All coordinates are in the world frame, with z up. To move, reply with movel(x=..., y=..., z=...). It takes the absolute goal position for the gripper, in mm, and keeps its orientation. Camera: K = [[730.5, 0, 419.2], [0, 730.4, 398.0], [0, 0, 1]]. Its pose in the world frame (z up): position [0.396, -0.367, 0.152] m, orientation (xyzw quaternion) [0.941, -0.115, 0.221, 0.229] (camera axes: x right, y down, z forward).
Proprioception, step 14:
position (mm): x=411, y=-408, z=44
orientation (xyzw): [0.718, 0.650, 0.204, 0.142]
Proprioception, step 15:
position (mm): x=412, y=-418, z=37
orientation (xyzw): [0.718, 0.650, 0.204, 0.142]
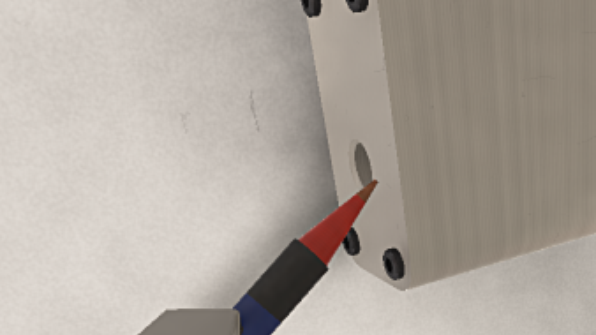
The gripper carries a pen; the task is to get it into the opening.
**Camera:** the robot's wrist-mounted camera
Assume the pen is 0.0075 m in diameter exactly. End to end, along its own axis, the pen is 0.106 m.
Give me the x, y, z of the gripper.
x=412, y=-418, z=37
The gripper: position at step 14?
x=411, y=-408, z=44
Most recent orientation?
[0.718, 0.650, 0.204, 0.142]
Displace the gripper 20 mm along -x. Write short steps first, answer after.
Now at x=412, y=-418, z=37
Move by x=-20, y=0, z=0
x: 412 - 20 = 392
y: -418 + 0 = -418
z: 37 + 0 = 37
Final answer: movel(x=392, y=-418, z=37)
